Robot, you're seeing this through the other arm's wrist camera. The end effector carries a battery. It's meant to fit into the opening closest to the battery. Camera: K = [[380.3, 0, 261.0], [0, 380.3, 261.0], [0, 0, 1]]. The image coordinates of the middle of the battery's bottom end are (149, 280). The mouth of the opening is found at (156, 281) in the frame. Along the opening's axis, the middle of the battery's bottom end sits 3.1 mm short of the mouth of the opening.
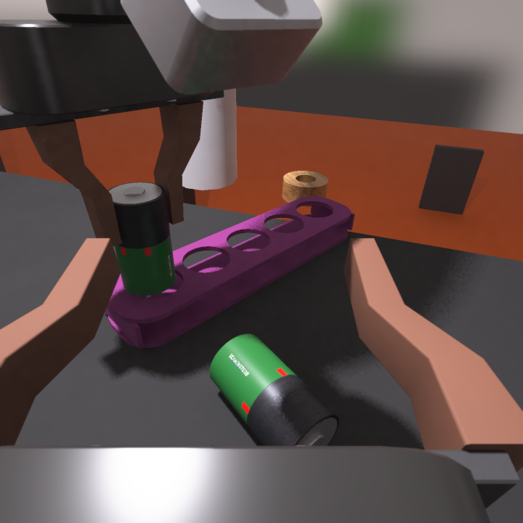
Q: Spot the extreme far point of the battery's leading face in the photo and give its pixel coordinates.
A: (147, 266)

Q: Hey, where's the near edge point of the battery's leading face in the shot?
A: (152, 295)

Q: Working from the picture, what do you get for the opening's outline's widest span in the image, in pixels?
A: 54 px

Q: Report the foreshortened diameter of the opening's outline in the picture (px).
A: 30 px

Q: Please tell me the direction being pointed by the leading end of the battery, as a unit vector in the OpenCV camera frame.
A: [-0.02, 0.83, 0.55]

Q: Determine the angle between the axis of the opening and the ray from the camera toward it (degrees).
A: 54°

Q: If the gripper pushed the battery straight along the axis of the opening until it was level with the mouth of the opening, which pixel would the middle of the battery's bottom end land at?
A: (150, 284)

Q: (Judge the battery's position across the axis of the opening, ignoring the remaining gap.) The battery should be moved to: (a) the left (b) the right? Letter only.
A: b

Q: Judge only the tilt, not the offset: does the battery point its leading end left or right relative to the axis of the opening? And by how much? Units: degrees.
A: 0°
